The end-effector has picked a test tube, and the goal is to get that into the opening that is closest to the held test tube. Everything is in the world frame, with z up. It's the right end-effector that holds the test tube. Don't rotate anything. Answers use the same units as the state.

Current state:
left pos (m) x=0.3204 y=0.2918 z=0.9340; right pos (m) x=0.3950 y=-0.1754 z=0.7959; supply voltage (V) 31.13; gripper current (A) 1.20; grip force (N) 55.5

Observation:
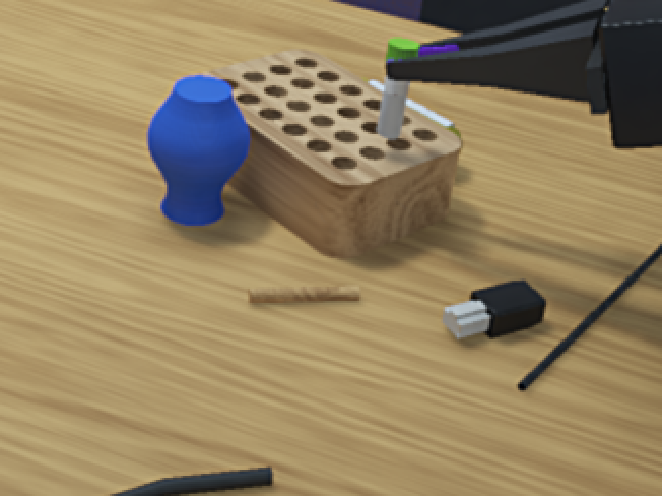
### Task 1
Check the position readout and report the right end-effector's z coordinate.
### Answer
0.7959 m
